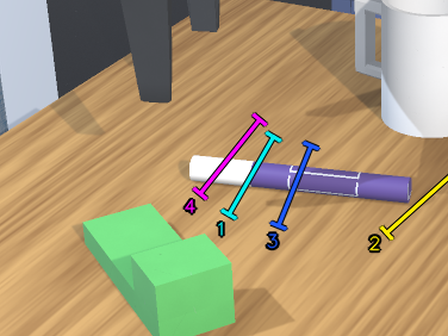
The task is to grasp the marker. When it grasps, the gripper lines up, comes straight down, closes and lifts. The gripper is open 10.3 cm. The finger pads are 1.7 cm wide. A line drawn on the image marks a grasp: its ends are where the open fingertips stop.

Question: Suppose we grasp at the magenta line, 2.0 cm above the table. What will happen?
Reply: The fingers miss it, and close on air.
